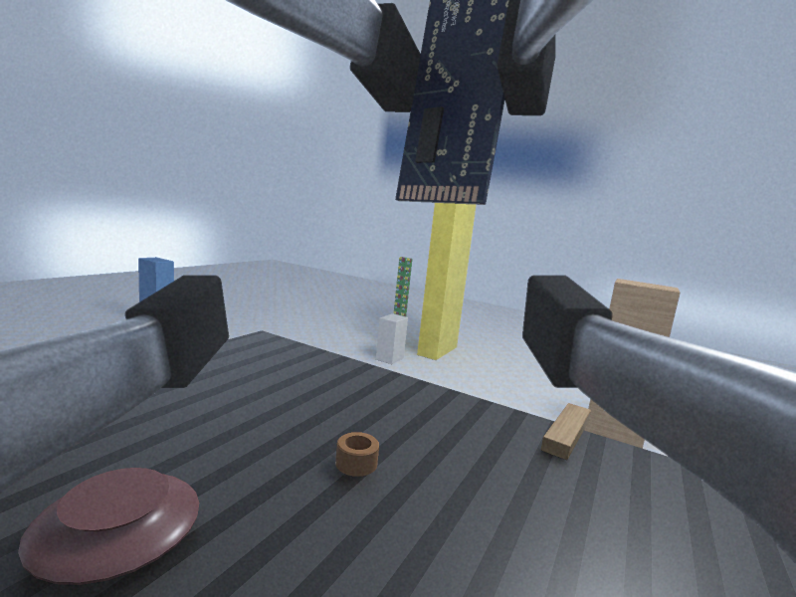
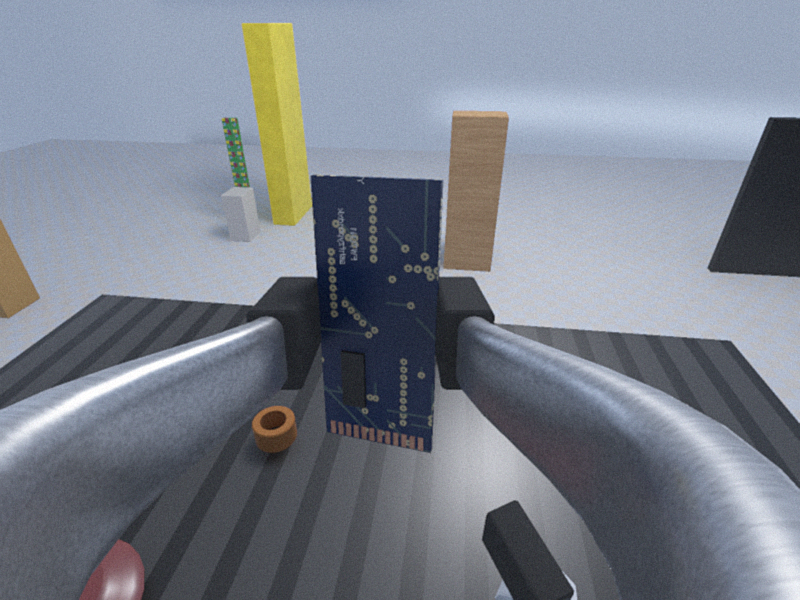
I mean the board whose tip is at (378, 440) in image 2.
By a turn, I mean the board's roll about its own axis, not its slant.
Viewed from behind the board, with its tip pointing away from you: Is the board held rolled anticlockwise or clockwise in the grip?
Clockwise

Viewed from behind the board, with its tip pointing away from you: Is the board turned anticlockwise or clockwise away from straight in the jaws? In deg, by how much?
16° clockwise

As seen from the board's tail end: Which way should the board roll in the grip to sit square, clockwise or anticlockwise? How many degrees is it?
16° anticlockwise

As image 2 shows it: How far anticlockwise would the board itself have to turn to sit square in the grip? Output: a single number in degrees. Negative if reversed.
16
